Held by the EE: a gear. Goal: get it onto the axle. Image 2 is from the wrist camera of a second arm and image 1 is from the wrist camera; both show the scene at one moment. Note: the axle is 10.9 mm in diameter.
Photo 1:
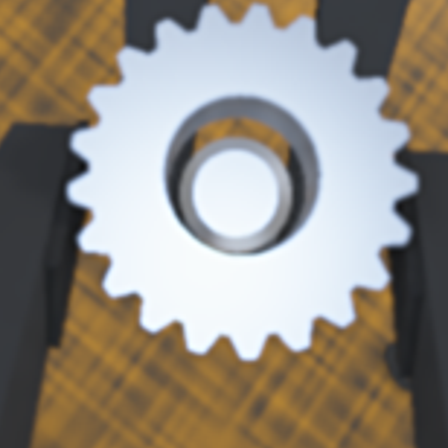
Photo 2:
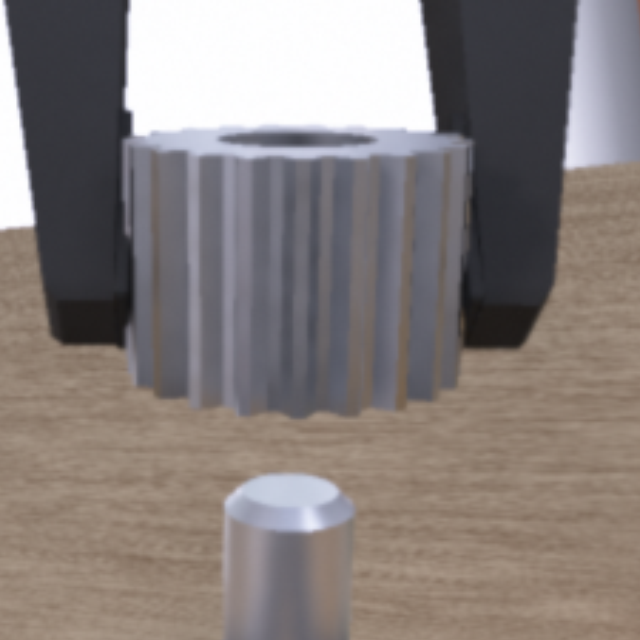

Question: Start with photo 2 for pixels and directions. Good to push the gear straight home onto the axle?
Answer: Yes. It's lined up and straight, so slide it straight on.
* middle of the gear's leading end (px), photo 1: [237, 187]
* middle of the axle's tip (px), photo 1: [235, 192]
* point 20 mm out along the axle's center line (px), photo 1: [238, 180]
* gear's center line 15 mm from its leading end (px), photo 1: [240, 177]
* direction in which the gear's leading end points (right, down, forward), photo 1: [0.04, 0.28, 0.96]
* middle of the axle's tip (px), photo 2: [290, 490]
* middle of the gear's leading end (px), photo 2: [292, 369]
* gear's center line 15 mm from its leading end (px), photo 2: [296, 184]
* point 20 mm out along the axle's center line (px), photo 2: [296, 252]
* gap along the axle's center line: 10 mm
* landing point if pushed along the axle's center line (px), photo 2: [289, 489]
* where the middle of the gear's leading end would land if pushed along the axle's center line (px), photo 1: [236, 193]
